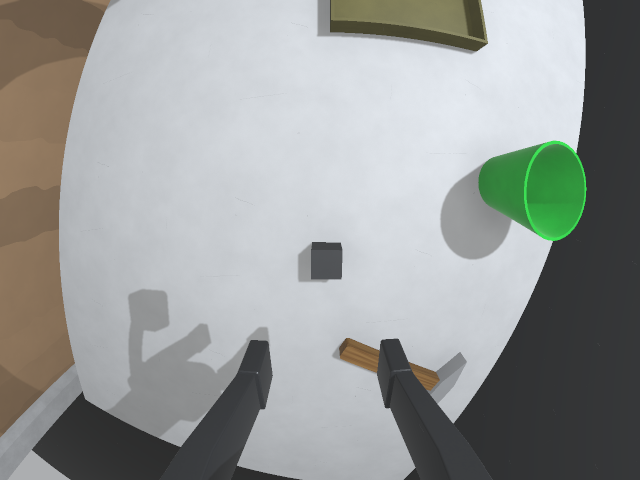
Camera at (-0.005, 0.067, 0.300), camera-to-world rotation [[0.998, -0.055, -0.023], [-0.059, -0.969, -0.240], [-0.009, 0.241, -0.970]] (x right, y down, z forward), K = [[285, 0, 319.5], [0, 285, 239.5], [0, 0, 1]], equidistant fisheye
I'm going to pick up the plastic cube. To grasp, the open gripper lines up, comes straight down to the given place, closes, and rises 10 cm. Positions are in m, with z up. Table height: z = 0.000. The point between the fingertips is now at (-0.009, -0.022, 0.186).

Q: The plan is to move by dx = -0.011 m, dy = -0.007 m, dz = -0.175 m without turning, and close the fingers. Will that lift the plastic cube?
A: No

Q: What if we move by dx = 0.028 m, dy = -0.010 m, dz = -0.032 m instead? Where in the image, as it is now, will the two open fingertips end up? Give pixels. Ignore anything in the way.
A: (326, 339) and (412, 335)

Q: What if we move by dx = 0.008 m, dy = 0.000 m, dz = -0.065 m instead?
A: (297, 302) and (374, 301)

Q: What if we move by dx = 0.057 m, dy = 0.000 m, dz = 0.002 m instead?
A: (386, 356) and (481, 345)

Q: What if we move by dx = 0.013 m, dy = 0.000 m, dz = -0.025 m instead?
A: (300, 333) and (393, 330)

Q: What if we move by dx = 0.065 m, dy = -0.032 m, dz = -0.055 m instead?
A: (379, 343) and (447, 337)

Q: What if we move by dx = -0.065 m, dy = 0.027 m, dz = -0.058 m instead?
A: (191, 273) and (264, 274)

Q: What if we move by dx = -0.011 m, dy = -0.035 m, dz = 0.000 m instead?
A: (261, 404) and (356, 406)

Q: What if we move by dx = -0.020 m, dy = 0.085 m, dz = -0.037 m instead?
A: (229, 185) and (328, 182)
